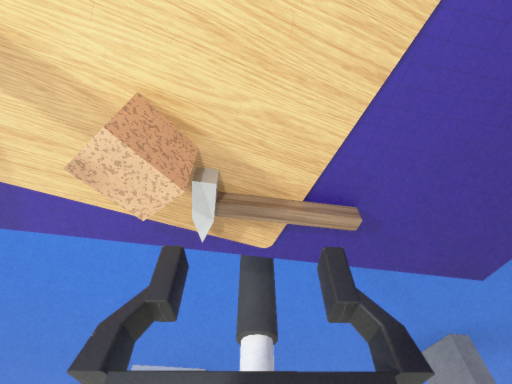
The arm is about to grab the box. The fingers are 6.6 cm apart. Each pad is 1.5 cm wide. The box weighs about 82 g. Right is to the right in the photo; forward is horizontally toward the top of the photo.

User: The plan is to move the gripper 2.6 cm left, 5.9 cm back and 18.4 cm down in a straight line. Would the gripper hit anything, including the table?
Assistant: Yes
